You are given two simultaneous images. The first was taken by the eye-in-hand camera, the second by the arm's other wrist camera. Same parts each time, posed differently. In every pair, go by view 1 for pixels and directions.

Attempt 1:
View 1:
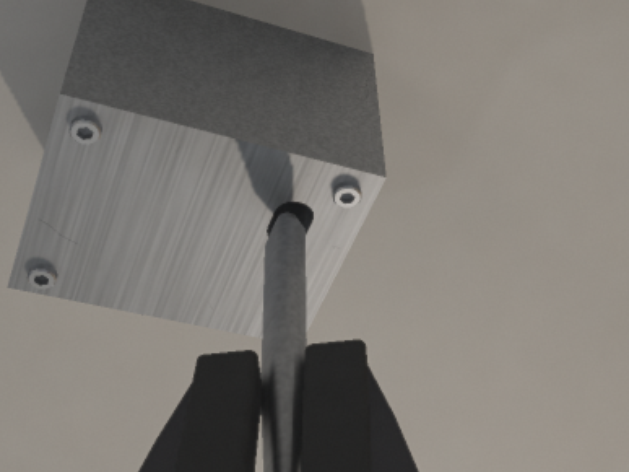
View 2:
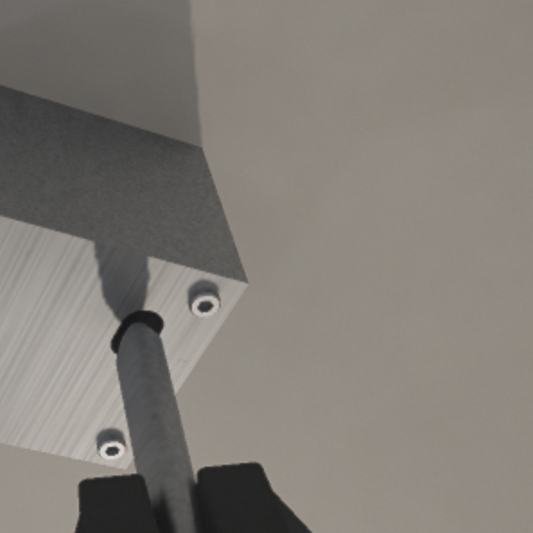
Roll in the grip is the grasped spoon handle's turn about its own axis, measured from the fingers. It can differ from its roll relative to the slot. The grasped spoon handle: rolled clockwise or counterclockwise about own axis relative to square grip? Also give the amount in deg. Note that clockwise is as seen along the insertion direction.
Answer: clockwise, 25°
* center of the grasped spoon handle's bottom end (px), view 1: (285, 224)
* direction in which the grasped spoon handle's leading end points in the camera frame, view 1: [-0.09, -0.61, 0.79]

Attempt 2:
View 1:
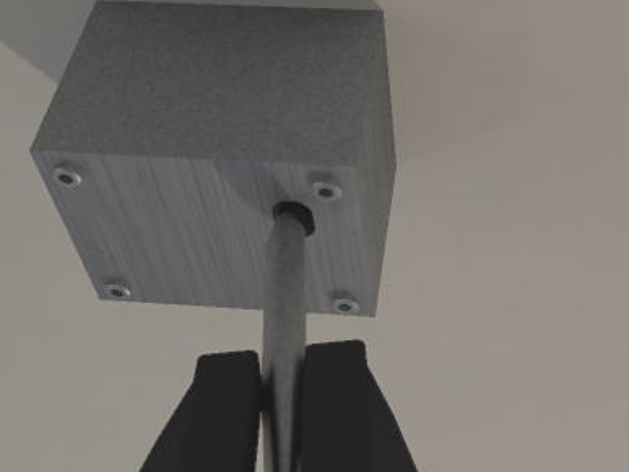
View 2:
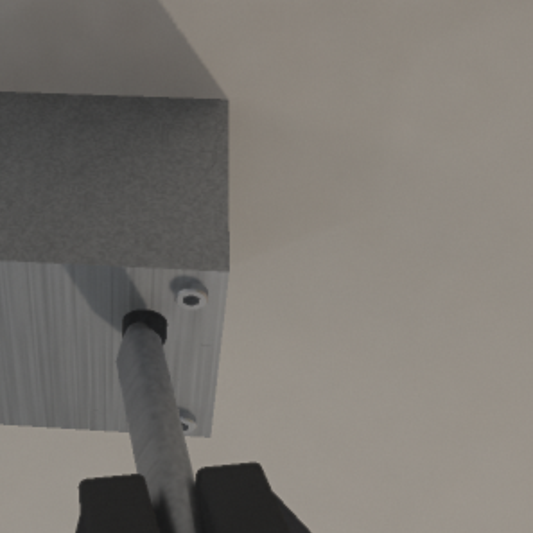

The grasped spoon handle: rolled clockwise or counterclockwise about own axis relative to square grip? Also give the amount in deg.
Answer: clockwise, 23°
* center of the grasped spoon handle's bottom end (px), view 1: (285, 224)
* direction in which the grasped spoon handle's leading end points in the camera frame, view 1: [-0.09, -0.61, 0.79]

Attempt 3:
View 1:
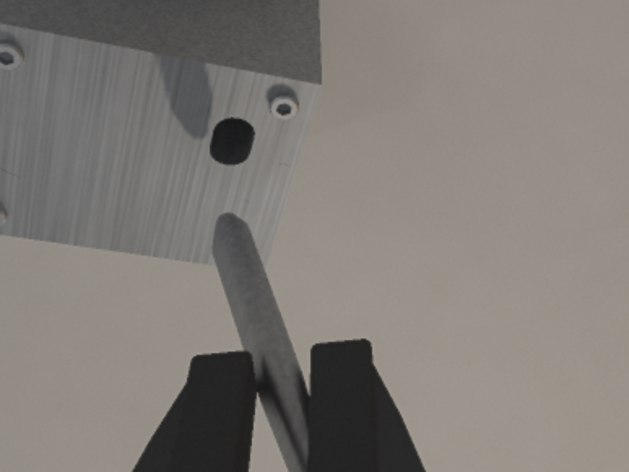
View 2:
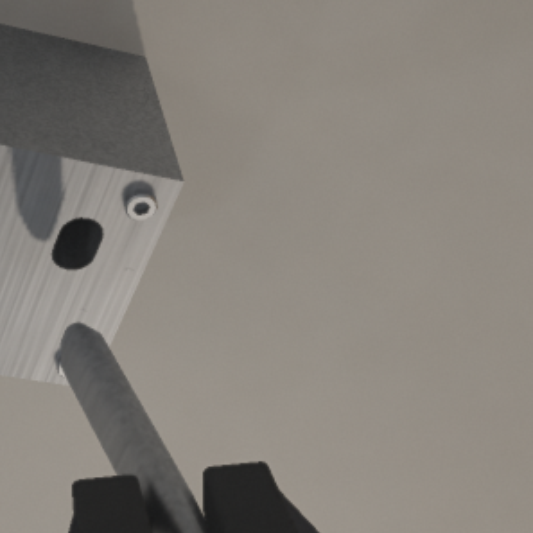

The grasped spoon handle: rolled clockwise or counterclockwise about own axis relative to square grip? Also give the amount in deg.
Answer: clockwise, 20°
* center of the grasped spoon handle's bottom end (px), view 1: (225, 224)
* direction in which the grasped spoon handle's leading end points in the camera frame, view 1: [-0.36, -0.62, 0.70]
